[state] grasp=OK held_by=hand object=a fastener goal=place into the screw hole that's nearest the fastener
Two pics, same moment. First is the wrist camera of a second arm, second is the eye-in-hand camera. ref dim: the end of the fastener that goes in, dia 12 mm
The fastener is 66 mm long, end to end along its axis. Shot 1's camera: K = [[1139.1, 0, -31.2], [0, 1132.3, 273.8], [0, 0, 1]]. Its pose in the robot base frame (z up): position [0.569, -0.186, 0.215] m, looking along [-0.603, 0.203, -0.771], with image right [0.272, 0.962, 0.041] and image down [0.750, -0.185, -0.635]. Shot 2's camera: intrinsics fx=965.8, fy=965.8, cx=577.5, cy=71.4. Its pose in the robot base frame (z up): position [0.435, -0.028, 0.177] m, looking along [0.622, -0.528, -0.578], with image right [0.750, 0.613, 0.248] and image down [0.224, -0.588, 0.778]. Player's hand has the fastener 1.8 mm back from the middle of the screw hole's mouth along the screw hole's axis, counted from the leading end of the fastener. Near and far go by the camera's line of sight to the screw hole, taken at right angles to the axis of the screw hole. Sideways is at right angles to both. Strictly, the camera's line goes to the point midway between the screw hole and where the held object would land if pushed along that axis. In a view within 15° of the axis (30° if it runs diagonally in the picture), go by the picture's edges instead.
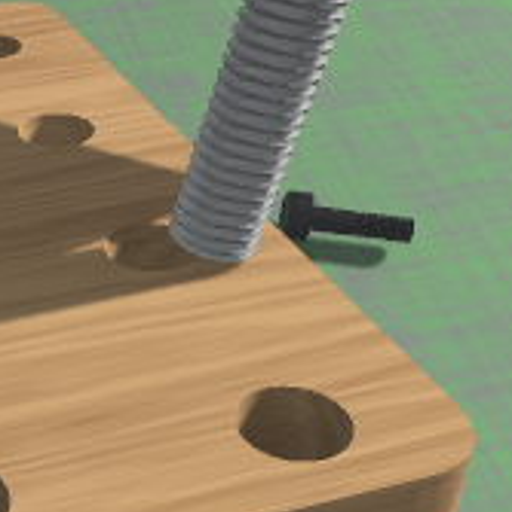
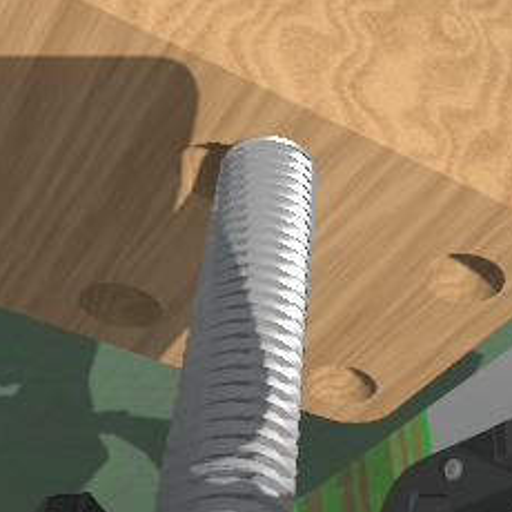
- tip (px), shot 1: [210, 239]
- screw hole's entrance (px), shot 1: [150, 246]
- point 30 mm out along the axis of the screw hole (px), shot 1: [161, 30]
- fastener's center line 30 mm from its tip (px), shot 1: [287, 21]
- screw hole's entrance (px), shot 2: [224, 174]
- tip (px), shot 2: [269, 169]
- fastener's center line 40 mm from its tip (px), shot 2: [234, 436]
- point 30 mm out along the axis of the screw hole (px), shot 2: [149, 382]
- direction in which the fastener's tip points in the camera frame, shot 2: [-0.18, -0.54, 0.82]
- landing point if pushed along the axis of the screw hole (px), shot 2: [272, 159]
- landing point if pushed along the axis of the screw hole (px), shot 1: [209, 251]
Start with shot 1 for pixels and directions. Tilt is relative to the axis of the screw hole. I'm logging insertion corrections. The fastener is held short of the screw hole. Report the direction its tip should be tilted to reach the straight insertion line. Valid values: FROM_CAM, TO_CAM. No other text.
FROM_CAM
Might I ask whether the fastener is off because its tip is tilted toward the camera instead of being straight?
Yes
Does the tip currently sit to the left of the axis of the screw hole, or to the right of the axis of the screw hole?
right
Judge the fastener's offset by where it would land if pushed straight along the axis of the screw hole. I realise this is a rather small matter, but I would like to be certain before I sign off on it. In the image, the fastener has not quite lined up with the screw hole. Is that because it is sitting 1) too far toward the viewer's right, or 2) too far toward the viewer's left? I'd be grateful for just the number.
1
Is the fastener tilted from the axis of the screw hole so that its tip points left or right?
left
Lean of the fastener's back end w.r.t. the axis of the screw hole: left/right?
right
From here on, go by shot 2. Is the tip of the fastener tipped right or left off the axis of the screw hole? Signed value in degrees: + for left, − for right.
6
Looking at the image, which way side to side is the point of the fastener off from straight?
Left
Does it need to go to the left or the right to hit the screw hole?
left
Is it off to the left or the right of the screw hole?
right
